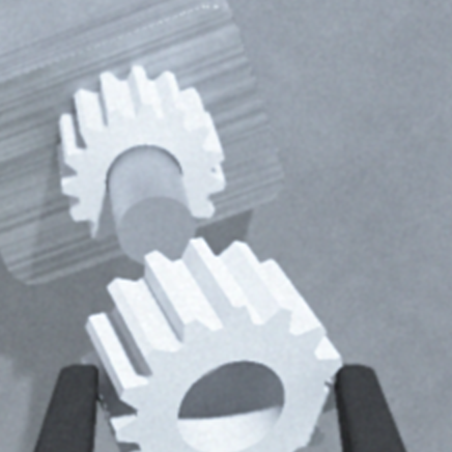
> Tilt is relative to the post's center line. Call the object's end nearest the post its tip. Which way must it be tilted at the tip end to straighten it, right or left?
right
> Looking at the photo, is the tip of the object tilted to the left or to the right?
To the left.
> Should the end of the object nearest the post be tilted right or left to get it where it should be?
right
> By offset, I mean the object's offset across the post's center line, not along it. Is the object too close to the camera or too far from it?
Too close
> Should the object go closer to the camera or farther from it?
Farther
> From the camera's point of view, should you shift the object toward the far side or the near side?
The far side
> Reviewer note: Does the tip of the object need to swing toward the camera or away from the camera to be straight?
The tip needs to swing 2° away from the camera.
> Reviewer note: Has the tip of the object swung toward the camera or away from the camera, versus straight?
The tip has swung 2° toward the camera.
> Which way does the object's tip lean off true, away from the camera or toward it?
Toward
